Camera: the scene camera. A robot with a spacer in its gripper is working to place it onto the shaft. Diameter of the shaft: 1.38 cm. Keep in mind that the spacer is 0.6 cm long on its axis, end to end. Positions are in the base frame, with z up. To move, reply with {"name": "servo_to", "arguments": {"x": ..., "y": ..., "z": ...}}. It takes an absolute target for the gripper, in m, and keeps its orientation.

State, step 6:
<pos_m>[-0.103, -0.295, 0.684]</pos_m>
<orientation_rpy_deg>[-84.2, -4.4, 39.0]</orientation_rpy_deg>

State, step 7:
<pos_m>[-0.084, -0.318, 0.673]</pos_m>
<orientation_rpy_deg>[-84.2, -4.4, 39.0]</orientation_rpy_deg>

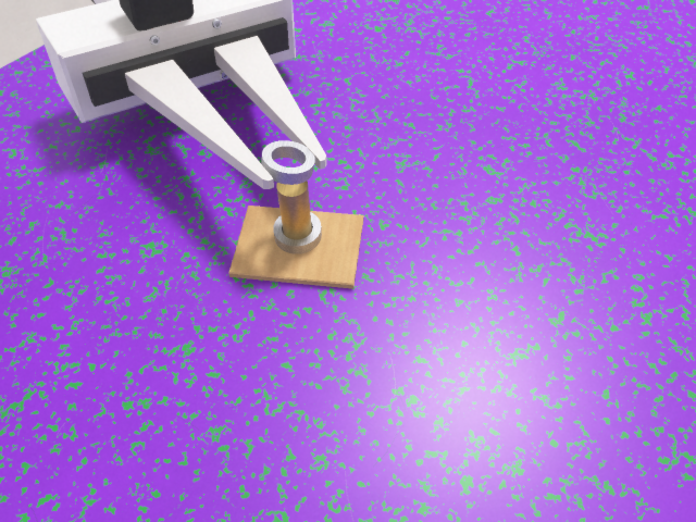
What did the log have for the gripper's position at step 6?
[-0.103, -0.295, 0.684]
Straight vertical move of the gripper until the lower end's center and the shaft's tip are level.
{"name": "servo_to", "arguments": {"x": -0.084, "y": -0.318, "z": 0.667}}
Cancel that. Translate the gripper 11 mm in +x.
{"name": "servo_to", "arguments": {"x": -0.073, "y": -0.318, "z": 0.673}}
